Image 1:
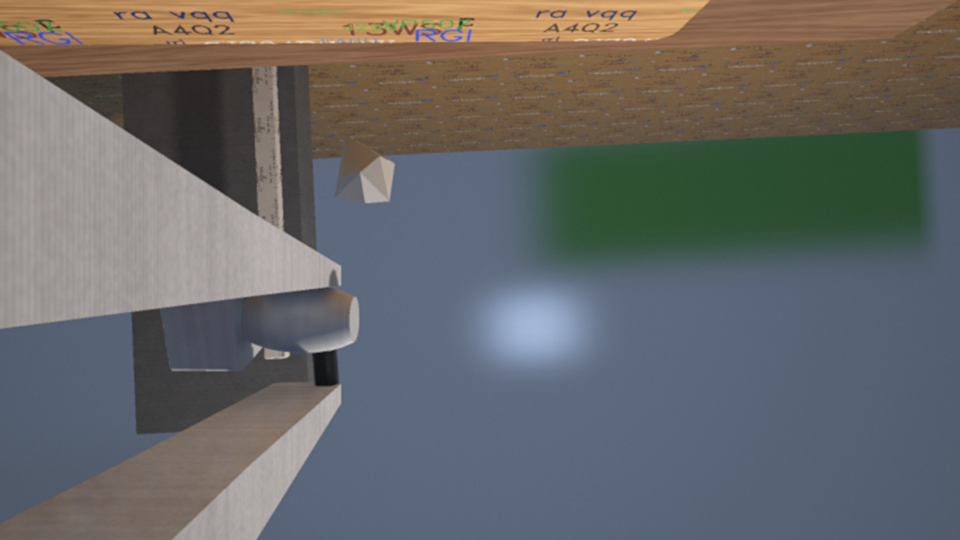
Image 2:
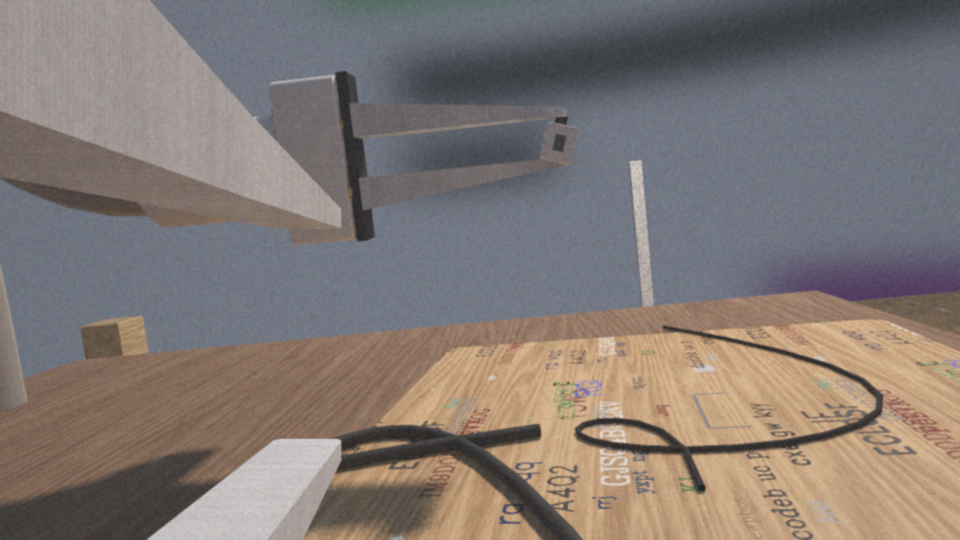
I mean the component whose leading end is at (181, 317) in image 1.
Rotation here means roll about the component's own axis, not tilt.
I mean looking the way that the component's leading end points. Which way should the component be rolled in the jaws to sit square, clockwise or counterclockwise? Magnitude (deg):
18° clockwise
